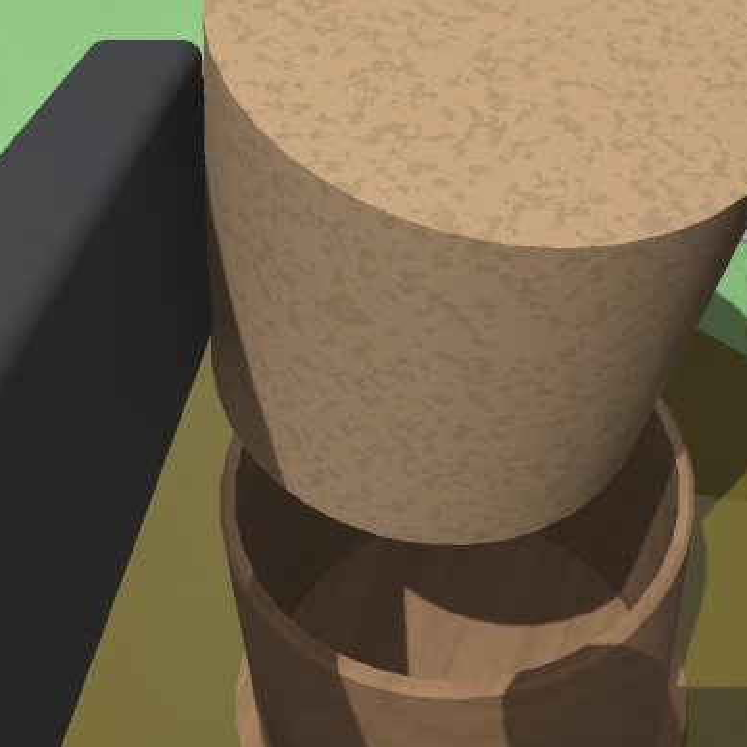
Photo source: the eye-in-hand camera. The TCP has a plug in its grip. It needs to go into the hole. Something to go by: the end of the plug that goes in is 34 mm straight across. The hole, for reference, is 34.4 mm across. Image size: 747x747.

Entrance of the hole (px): (457, 479)
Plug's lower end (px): (431, 359)
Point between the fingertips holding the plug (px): (483, 185)
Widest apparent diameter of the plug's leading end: 435 px
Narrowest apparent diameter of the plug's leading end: 334 px
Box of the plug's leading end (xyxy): [212, 204, 642, 544]
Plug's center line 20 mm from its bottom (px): (476, 163)
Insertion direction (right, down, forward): [0.00, 0.69, 0.73]
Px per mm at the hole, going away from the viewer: 10.7
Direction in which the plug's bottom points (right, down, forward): [-0.17, 0.69, 0.71]
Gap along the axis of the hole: 13.4 mm
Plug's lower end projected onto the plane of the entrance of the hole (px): (435, 467)
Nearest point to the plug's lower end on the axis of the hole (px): (455, 371)
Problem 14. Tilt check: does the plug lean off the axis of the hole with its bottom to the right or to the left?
Left
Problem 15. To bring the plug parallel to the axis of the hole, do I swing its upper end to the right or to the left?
Left
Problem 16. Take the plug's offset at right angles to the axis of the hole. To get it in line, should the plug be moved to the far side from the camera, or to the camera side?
To the camera side, 1.1 mm.
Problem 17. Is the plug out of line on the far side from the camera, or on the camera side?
On the far side from the camera, 1.1 mm.
